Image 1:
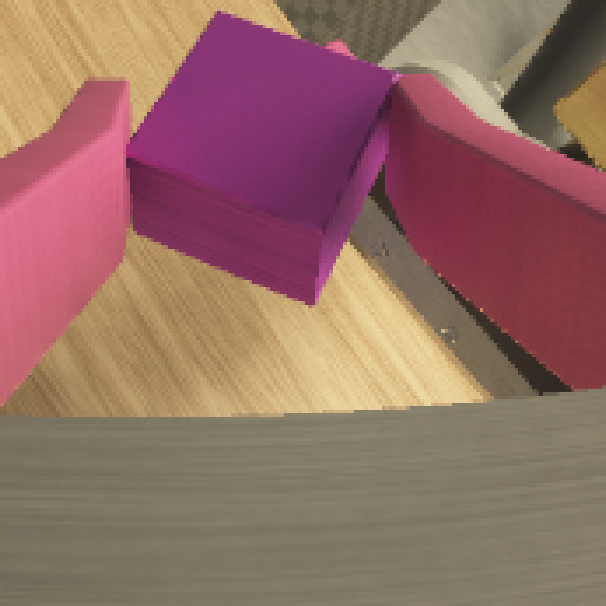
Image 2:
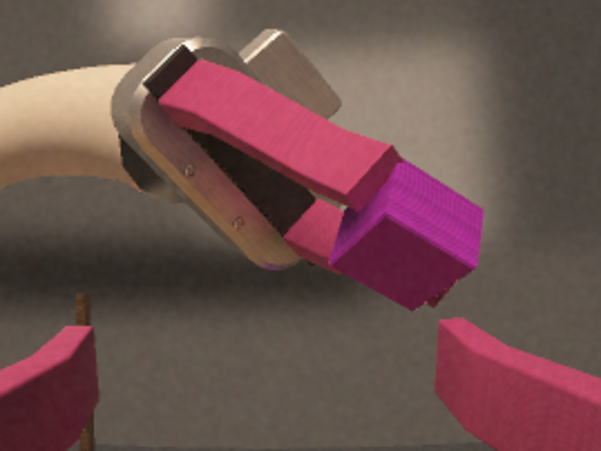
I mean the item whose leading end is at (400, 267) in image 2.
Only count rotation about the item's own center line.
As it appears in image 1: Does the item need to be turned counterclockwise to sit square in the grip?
yes
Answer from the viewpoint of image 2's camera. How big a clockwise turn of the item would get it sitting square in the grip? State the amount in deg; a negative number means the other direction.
+27.3
